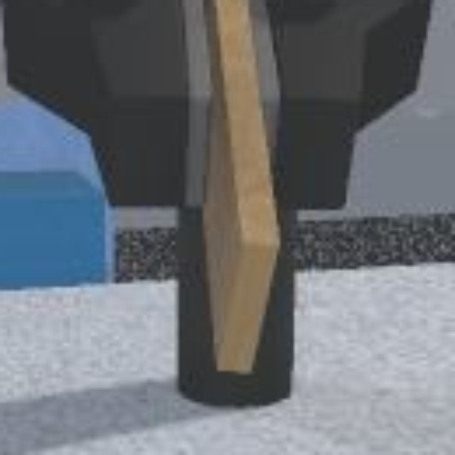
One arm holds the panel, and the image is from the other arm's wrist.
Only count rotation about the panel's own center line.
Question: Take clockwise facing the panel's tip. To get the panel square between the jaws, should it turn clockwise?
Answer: no
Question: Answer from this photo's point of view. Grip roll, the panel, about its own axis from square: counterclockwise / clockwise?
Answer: clockwise
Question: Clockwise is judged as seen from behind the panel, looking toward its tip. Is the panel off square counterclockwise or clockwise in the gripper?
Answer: counterclockwise
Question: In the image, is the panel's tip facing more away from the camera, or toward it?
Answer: toward
